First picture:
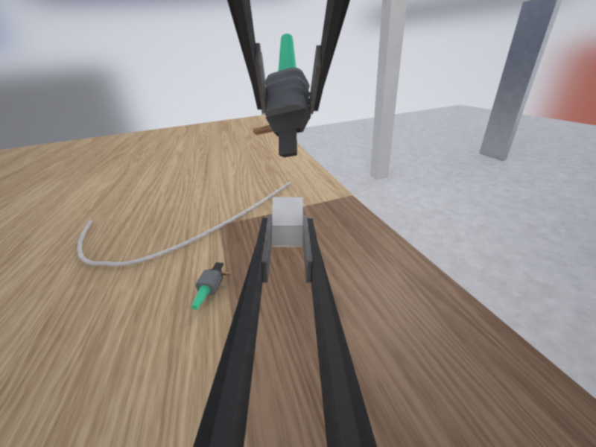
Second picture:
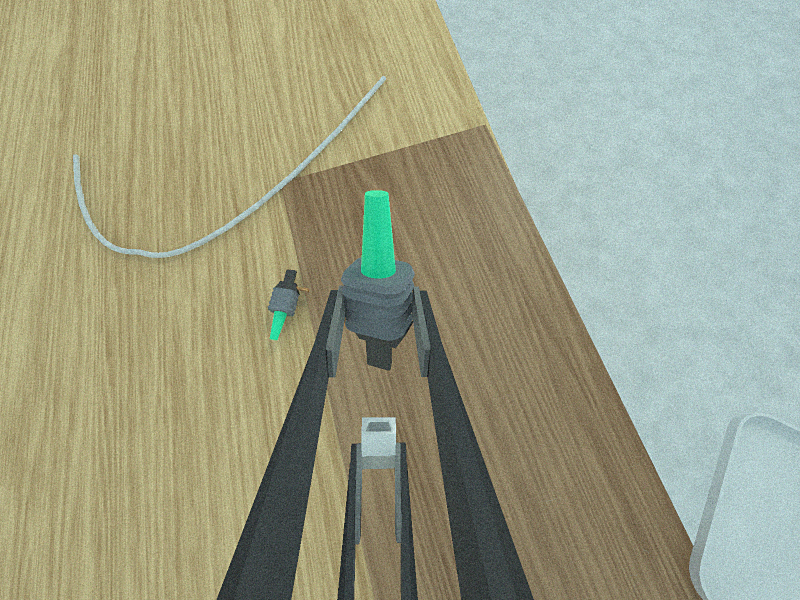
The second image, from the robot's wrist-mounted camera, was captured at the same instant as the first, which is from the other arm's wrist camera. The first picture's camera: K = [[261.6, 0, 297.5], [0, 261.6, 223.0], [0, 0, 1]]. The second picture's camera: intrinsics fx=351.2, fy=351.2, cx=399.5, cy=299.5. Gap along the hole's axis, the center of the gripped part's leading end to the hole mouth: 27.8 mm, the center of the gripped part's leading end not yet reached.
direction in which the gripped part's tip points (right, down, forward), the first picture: [0.02, 0.99, -0.11]
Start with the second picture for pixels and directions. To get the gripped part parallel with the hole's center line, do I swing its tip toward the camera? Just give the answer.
yes
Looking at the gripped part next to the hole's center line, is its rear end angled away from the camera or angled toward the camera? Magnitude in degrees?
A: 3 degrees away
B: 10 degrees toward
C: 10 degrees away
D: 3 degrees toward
D
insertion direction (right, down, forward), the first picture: [0.00, 0.99, -0.16]
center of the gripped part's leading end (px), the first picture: [288, 155]
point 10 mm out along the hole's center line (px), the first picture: [287, 180]
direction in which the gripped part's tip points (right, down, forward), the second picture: [-0.01, 0.84, 0.55]
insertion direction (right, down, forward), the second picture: [-0.04, 0.87, 0.50]
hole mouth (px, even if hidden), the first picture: [287, 199]
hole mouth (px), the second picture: [378, 425]
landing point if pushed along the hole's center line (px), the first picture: [288, 203]
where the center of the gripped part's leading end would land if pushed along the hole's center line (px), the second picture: [379, 410]
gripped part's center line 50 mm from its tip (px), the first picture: [287, 72]
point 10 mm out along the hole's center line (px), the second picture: [379, 409]
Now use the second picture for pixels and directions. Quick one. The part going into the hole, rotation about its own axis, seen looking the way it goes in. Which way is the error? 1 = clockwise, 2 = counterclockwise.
1
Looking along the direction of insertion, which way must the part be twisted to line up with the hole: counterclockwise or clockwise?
counterclockwise
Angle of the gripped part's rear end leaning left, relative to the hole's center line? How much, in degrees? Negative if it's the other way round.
1
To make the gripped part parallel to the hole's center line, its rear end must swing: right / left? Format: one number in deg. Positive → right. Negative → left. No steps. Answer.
1
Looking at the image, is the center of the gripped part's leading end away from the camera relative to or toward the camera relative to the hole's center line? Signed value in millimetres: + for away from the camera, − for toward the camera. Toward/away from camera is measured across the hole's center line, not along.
8
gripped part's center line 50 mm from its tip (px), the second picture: [378, 256]
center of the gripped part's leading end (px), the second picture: [380, 364]
